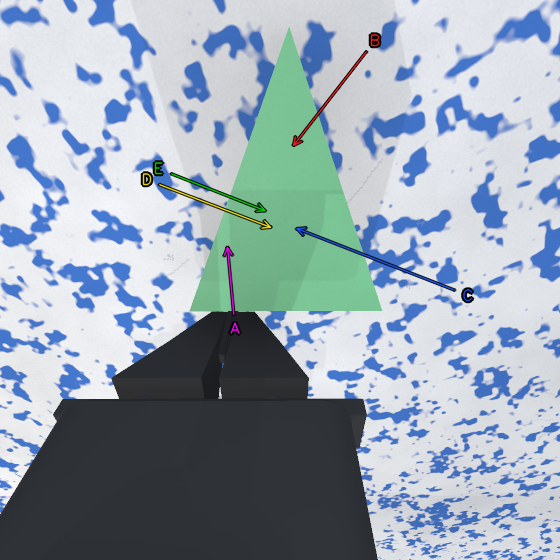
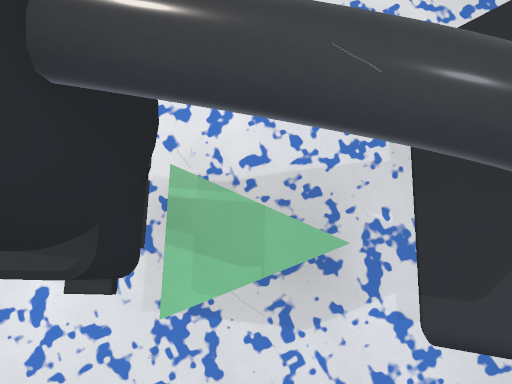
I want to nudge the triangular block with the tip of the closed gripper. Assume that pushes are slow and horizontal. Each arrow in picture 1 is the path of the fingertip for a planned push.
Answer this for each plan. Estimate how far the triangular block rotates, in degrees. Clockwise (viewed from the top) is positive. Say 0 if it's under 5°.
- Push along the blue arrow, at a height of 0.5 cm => 37
